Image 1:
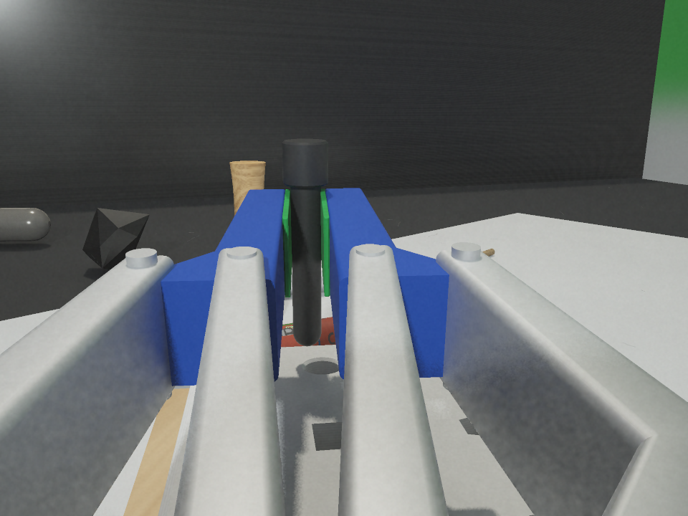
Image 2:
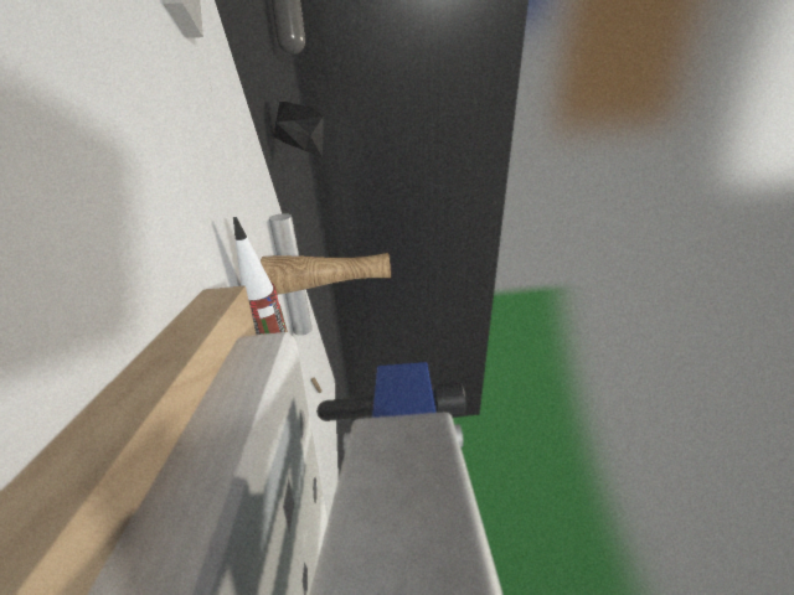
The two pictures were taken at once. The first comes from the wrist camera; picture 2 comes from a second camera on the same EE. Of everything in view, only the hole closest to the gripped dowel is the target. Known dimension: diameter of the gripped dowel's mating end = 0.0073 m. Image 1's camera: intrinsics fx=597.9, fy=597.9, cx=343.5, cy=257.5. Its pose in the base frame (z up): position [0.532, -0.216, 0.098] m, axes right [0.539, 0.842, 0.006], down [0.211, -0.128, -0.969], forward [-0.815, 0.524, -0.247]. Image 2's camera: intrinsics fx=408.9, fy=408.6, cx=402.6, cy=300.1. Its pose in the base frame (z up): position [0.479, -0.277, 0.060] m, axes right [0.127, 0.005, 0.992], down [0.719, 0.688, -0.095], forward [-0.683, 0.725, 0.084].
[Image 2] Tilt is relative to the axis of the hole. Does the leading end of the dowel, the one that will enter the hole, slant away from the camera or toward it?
away
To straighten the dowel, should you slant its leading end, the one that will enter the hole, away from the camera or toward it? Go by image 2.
toward
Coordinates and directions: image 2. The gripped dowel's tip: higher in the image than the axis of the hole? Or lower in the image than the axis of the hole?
higher
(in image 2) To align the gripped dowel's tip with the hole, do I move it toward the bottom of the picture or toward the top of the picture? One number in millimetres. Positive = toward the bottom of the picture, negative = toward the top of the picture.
4
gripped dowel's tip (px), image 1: (307, 344)
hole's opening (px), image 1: (322, 365)
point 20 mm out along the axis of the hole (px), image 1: (322, 292)
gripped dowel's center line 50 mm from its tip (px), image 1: (305, 150)
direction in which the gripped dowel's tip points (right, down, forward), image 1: [-0.01, 0.96, 0.29]
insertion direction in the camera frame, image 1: [-0.01, 0.97, 0.25]
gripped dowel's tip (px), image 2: (317, 411)
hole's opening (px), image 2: (303, 425)
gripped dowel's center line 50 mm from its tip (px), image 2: (456, 398)
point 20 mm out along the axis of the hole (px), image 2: (359, 418)
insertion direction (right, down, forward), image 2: [-0.99, 0.10, -0.08]
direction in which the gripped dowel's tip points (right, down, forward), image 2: [-1.00, 0.08, -0.05]
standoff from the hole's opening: 5 mm
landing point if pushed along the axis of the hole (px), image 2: (302, 413)
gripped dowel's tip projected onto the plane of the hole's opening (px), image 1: (307, 363)
